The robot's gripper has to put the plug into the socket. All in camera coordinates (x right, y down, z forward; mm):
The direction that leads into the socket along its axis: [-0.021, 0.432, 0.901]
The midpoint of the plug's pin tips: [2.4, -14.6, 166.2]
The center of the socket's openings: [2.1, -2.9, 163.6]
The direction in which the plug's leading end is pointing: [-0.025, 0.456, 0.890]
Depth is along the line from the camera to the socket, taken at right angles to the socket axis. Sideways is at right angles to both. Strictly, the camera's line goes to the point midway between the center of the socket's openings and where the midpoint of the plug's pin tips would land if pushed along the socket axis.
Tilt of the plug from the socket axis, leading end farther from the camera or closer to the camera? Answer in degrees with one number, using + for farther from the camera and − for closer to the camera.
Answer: -1
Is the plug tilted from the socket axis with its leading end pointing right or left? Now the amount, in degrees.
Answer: 0°
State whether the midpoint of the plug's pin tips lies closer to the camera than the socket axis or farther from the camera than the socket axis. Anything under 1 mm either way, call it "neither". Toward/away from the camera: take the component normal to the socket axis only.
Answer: farther
